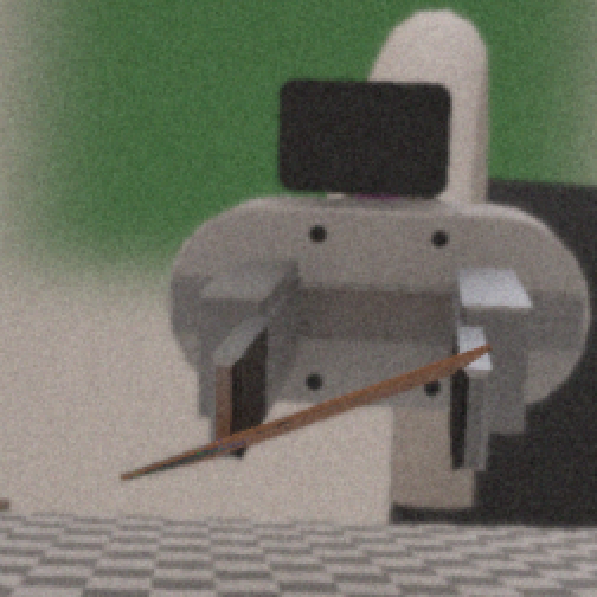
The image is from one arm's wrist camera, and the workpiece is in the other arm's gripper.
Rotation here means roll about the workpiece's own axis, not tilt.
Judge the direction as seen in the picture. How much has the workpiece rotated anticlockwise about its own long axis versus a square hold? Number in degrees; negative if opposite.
22
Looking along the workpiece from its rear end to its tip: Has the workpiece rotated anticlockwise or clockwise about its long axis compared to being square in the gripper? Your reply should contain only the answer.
clockwise
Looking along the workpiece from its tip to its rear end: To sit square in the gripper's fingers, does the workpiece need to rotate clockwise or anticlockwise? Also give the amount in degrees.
clockwise, 22°
